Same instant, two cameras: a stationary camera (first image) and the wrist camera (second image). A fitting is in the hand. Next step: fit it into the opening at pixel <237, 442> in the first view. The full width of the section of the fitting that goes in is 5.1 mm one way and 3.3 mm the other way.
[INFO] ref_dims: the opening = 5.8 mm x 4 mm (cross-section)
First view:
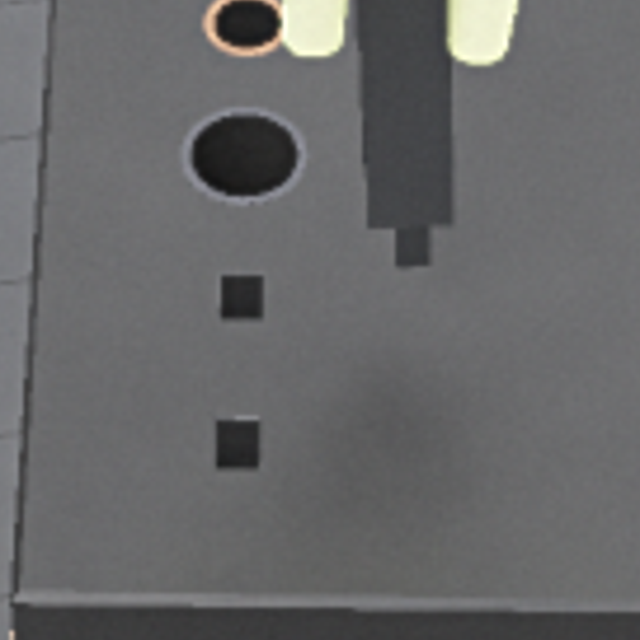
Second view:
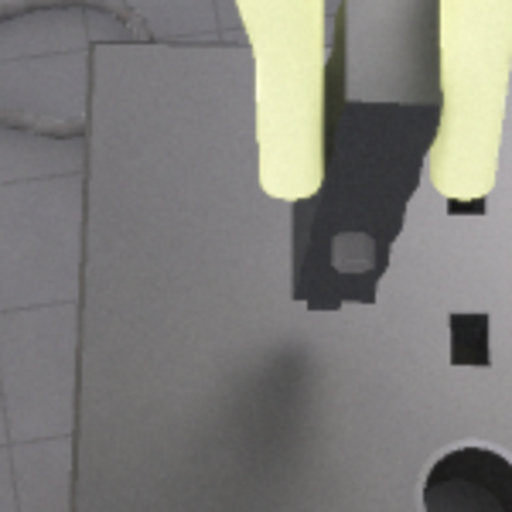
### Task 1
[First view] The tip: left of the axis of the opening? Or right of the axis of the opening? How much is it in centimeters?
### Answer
Right, 1.65 cm
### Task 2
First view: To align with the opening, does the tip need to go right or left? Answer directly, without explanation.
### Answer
Left
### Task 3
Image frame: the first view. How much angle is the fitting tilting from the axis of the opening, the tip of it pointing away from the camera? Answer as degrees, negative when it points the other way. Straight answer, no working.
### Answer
+1
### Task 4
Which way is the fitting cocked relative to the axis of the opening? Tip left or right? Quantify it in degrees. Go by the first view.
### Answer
Right, 3°
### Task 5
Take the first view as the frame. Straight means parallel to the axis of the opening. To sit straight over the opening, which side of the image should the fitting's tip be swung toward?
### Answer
Left
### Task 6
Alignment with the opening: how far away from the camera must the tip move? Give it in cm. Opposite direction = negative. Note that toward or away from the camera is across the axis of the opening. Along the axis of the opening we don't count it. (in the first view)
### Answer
-1.62
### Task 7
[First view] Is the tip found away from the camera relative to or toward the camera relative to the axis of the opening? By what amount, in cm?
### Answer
Away, 1.62 cm
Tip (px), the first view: (413,247)
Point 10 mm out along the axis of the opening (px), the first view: (236,382)
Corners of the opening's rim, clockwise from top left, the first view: (216,417), (258,418), (257,468), (215,467)
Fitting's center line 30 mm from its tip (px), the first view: (404,46)
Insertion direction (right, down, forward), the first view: [0.03, 0.58, 0.81]
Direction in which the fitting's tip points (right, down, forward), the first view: [0.08, 0.57, 0.82]
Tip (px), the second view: (322,288)
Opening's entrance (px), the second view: (466,189)
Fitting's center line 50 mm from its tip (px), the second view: (389,63)
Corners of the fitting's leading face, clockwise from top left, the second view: (306,265), (338,266), (338,312), (306,311)
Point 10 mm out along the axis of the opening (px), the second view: (477,152)
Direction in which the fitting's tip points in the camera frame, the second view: [-0.10, 0.32, 0.94]
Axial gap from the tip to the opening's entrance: 1.04 cm
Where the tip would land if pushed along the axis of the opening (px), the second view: (318,321)
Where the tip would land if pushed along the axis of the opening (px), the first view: (410,311)
